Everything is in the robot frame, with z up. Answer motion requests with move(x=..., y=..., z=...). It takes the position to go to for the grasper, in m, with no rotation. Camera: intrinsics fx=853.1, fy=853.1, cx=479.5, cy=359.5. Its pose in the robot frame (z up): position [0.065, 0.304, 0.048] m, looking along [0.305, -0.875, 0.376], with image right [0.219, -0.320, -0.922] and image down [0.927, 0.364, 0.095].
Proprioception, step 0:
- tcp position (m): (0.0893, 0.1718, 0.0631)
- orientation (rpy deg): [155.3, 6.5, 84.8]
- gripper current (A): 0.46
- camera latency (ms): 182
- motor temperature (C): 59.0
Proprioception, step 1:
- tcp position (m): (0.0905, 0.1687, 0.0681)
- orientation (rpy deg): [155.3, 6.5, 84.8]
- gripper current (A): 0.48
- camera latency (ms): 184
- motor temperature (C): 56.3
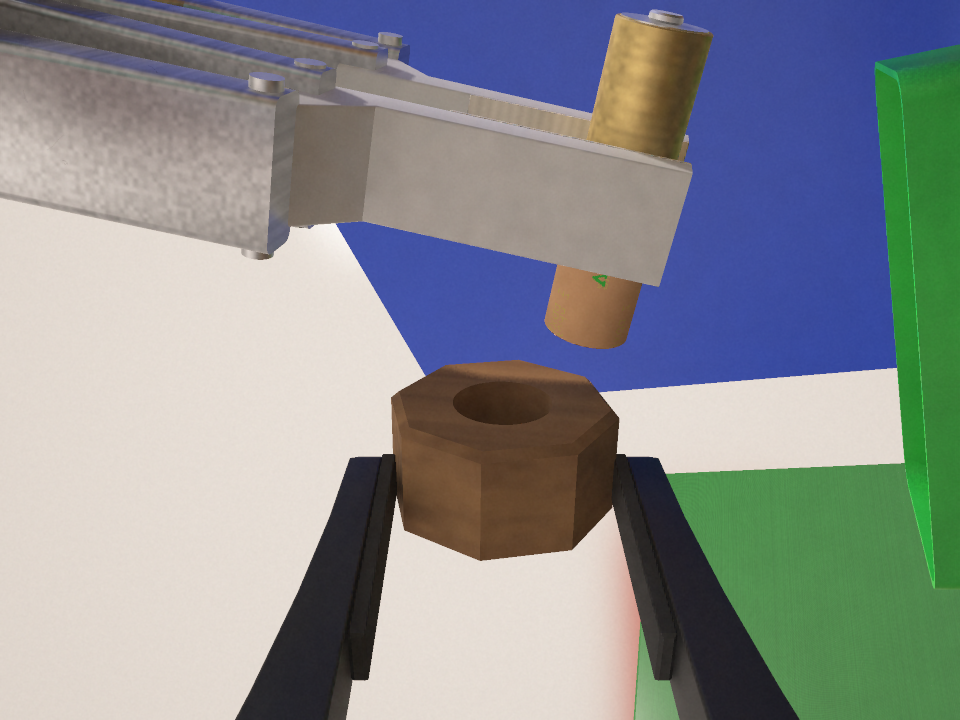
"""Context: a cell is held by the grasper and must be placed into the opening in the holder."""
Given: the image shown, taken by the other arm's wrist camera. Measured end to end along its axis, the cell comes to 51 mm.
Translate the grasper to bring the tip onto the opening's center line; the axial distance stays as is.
move(x=0.0876, y=0.1768, z=0.0797)

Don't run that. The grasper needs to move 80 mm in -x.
move(x=0.0105, y=0.1687, z=0.0681)
